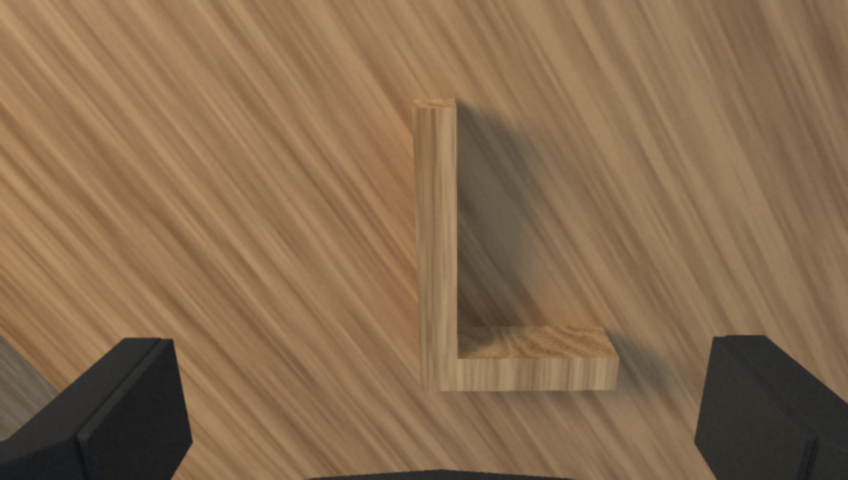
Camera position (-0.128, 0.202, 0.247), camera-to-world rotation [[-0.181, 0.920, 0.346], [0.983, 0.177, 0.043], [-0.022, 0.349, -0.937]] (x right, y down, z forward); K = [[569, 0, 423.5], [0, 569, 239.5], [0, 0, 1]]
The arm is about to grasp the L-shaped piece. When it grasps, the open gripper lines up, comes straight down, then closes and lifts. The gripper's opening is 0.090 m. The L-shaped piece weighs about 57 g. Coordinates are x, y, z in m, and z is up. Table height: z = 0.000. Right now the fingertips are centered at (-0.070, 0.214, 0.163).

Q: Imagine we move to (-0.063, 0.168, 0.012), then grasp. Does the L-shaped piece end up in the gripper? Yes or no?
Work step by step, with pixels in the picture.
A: Open fingertips: (224, 173) and (435, 171)
Their height above the table: 0.012 m
Way in: a finger hits the L-shaped piece at (436, 155).
Answer: No
